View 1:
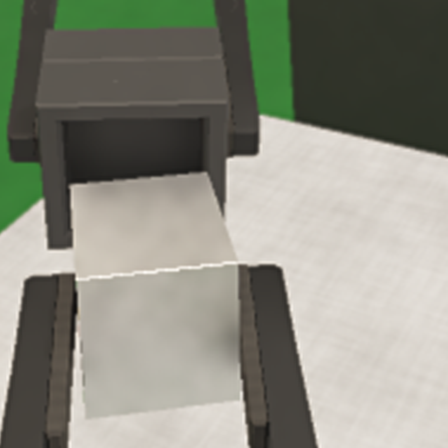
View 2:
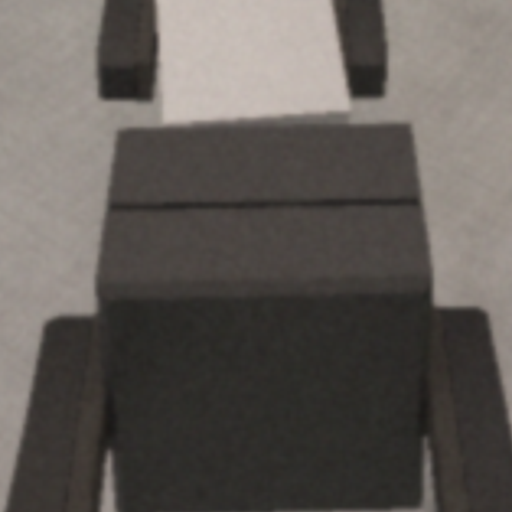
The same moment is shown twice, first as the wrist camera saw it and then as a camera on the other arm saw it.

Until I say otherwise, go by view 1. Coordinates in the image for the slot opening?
(134, 179)

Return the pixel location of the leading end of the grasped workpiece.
(142, 239)

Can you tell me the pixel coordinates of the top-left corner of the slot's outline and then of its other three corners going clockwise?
(61, 124), (204, 121), (202, 229), (68, 233)

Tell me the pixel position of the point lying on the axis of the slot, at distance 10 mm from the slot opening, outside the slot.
(134, 220)

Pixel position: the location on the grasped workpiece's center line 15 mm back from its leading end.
(151, 291)

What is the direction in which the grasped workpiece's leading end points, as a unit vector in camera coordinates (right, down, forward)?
[-0.15, -0.27, 0.95]

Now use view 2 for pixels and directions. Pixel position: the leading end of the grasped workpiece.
(257, 175)

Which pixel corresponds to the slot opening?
(267, 236)

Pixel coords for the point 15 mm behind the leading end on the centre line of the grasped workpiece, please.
(246, 78)

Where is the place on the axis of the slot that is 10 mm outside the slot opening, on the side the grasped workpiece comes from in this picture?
(266, 177)

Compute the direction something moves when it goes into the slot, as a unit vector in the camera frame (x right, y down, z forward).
[0.03, 0.46, -0.89]

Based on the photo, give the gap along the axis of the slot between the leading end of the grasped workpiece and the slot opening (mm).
12.6

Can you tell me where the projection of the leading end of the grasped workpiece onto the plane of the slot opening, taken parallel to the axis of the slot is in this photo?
(256, 249)

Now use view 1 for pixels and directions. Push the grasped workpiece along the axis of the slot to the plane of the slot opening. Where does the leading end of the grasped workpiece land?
(141, 187)

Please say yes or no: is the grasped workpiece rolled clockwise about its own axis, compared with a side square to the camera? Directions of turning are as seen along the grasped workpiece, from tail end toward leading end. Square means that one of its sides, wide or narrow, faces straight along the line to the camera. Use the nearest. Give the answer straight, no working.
yes

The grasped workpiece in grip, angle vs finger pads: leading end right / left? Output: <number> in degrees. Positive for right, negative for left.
-5

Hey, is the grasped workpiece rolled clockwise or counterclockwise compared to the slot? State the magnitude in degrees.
1° counterclockwise

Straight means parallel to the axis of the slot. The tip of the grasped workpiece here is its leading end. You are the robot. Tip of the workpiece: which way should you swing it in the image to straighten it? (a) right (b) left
a

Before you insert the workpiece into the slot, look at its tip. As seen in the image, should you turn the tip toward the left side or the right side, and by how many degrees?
The right side, 5 degrees

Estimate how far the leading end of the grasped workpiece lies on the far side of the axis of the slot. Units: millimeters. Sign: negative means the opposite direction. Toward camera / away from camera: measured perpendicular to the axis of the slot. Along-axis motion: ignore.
+1.8

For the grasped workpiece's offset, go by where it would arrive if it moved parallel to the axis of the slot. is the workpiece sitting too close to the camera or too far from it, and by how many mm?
too far from the camera, 1.8 mm

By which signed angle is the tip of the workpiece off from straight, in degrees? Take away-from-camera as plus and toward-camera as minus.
+14°

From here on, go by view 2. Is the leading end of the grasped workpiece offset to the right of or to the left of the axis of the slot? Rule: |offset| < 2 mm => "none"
none

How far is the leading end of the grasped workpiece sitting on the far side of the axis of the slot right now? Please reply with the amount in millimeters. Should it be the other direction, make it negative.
+1.8
